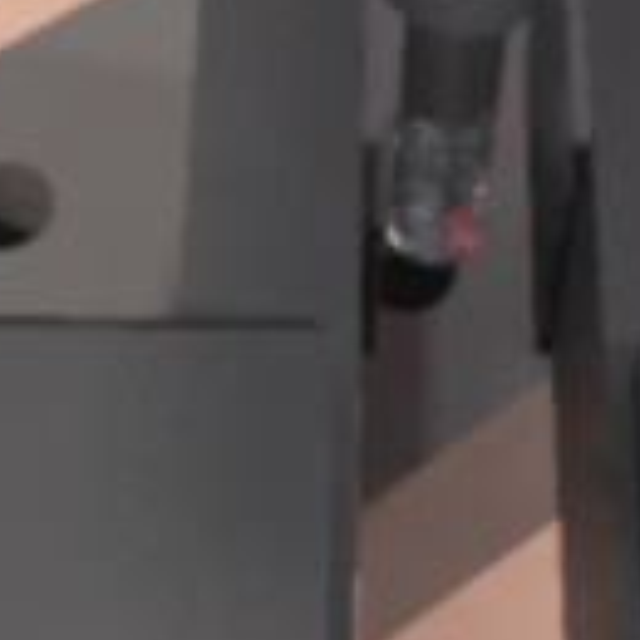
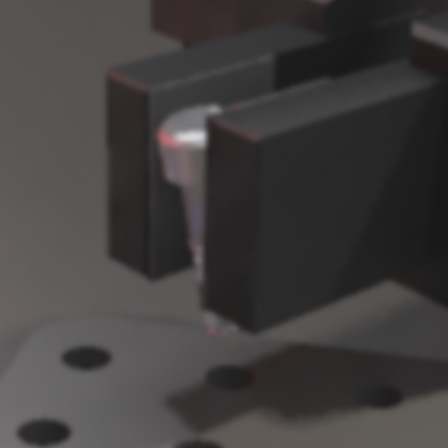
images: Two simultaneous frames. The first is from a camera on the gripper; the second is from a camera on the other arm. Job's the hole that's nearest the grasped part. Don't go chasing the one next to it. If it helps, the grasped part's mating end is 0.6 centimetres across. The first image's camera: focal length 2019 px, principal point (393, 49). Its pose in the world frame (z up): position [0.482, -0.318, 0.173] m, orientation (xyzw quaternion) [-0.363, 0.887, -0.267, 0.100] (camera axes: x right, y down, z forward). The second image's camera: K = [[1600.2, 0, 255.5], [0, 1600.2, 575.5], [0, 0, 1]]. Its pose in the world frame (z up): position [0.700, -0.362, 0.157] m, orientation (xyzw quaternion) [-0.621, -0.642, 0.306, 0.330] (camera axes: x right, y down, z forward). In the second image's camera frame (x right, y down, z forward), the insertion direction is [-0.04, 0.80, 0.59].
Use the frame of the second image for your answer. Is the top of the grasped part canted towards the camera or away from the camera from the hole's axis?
towards
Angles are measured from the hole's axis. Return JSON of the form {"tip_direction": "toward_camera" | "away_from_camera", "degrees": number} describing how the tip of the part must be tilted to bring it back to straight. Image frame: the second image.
{"tip_direction": "toward_camera", "degrees": 6}
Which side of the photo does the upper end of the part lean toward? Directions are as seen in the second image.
The left.
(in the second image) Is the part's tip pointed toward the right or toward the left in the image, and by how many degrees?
Toward the right, 9°
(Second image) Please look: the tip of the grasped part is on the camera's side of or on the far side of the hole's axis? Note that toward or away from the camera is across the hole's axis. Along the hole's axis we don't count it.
far side
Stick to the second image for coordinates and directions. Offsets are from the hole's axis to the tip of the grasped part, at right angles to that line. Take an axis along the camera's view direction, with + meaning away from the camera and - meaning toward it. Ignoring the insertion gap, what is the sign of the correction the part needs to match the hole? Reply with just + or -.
-
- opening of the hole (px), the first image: (406, 267)
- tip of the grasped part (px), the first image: (434, 227)
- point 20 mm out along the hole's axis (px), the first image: (414, 104)
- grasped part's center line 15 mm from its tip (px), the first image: (453, 61)
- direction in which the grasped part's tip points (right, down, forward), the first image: [-0.05, 0.69, 0.72]
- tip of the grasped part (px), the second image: (227, 323)
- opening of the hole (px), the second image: (230, 376)
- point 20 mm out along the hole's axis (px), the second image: (236, 230)
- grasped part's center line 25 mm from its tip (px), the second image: (200, 140)
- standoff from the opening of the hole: 6.7 mm
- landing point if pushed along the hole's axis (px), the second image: (226, 370)
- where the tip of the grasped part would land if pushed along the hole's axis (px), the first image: (431, 276)
